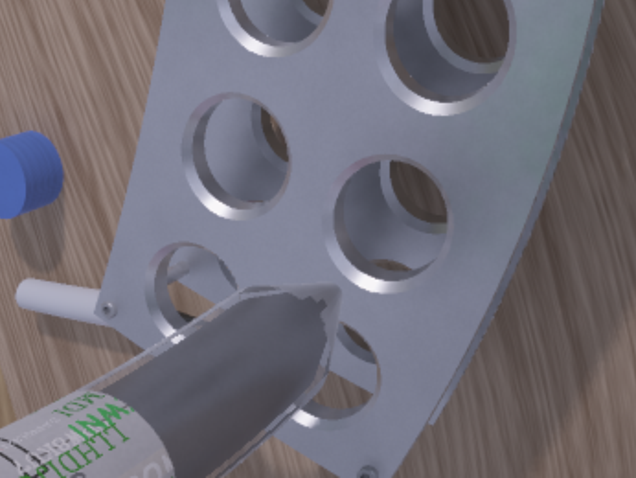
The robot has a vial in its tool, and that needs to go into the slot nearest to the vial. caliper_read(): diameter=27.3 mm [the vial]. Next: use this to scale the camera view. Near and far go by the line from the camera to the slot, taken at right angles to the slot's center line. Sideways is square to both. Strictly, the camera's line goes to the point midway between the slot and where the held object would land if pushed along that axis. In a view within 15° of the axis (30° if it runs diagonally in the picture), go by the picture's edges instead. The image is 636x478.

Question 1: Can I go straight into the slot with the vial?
No. Move the vial 2.9 mm up in the image and 13.2 mm toward the camera. Then slide it straight in.
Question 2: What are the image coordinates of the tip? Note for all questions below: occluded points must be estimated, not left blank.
[329, 296]
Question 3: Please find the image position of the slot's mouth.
[385, 225]
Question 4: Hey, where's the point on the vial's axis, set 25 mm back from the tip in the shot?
[266, 350]
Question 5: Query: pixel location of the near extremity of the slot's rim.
[427, 181]
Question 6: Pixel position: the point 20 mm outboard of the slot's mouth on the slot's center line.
[345, 263]
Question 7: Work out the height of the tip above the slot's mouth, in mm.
12.9
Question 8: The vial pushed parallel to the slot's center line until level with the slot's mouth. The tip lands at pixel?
[355, 271]
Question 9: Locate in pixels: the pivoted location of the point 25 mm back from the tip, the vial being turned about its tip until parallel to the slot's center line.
[266, 350]
